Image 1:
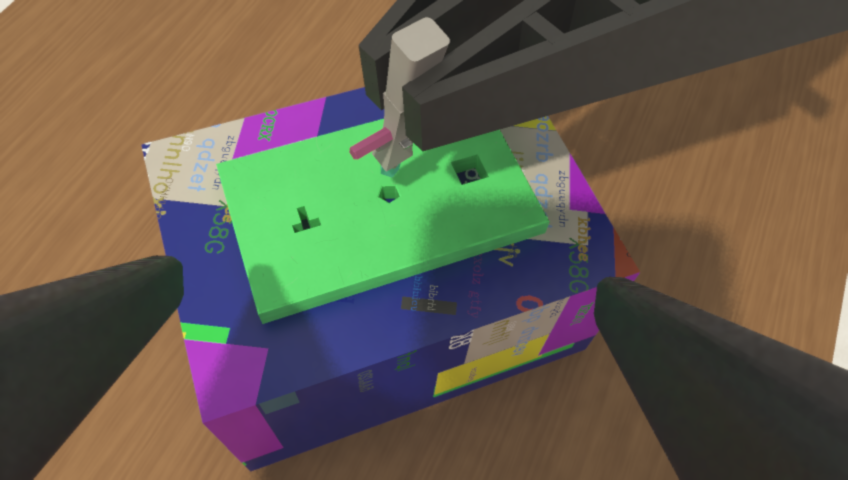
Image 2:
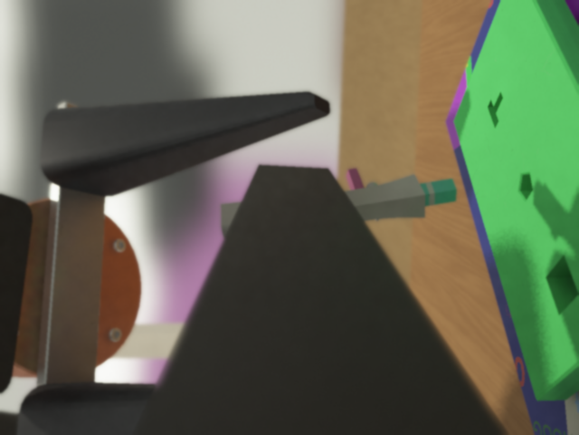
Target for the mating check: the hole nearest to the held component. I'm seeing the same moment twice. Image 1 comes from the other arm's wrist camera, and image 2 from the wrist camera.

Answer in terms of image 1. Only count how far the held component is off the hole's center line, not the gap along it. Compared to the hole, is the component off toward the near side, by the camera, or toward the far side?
Toward the near side, 2 mm.
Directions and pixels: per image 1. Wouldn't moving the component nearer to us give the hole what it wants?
No
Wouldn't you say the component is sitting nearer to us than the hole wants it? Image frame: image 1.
Yes
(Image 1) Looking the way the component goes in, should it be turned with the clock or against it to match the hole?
With it
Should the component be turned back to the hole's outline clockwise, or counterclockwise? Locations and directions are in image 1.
clockwise
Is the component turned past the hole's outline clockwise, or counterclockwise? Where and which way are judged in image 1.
counterclockwise
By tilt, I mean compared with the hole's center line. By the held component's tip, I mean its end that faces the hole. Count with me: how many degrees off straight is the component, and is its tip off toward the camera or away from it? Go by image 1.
7 degrees, away from the camera.
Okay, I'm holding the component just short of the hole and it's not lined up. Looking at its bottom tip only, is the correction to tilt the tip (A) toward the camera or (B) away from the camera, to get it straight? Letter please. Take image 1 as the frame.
A
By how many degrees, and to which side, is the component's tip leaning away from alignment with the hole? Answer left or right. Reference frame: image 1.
7 degrees, left
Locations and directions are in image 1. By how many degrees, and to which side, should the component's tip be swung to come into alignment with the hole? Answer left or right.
7 degrees, right
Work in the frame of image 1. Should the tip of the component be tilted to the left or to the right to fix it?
The tip should be tilted to the right.
